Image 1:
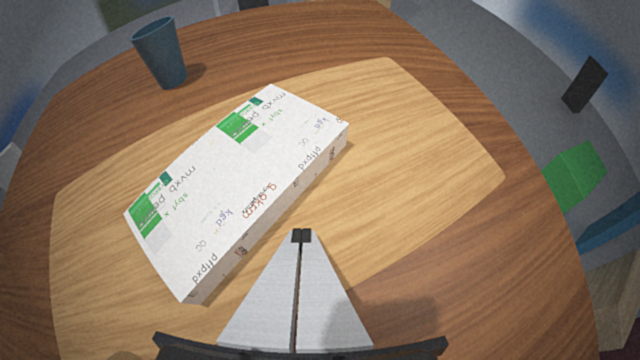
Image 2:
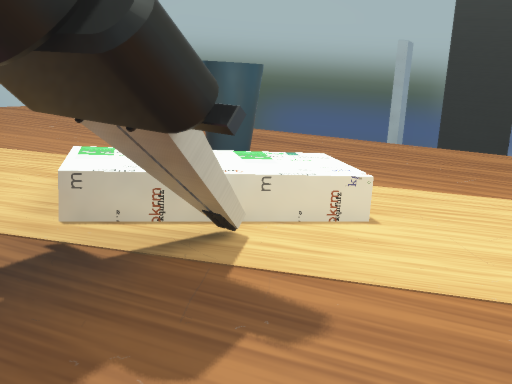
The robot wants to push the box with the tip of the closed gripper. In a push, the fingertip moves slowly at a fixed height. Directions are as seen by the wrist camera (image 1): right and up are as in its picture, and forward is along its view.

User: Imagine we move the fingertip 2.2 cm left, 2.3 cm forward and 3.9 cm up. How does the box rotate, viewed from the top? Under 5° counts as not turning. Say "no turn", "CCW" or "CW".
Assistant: CCW
